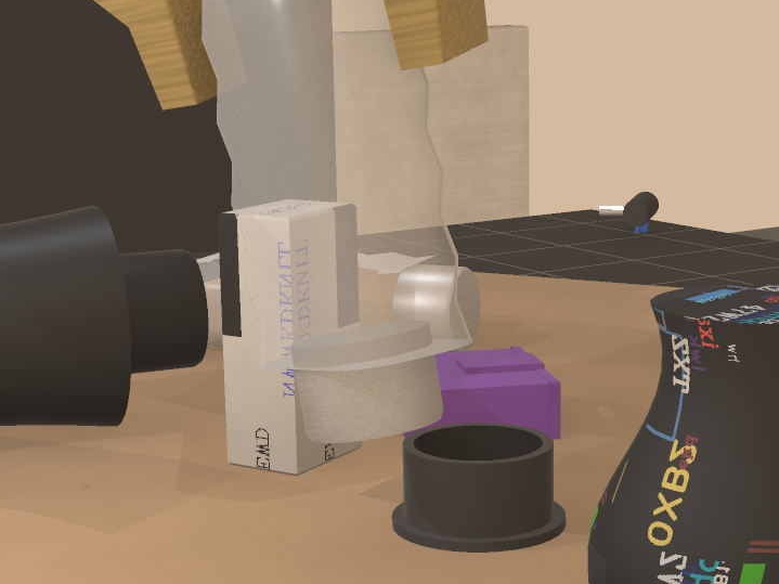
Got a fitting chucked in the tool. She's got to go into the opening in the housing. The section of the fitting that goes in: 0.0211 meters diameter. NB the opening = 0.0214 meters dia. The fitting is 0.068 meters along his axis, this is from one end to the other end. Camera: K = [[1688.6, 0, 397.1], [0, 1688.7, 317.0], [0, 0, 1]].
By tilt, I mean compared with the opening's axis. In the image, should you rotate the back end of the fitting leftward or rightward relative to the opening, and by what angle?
Rightward, 9°

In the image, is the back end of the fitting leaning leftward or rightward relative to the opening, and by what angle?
Leftward, 9°

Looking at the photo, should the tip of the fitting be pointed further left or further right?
It should be pointed further left.

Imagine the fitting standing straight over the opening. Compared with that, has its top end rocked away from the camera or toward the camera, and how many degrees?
Away from the camera, 6 degrees.

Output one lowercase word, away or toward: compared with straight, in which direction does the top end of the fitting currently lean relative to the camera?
away

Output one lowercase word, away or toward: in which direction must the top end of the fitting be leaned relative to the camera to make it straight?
toward

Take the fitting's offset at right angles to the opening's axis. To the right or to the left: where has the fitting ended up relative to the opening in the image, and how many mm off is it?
To the left, 16.0 mm

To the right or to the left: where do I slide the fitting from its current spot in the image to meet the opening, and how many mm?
To the right, 16.0 mm

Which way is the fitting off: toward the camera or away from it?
Toward the camera, 23.5 mm.

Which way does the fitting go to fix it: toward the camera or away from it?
Away from the camera, 23.5 mm.

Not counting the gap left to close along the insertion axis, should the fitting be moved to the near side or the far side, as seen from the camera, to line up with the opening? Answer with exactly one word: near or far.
far
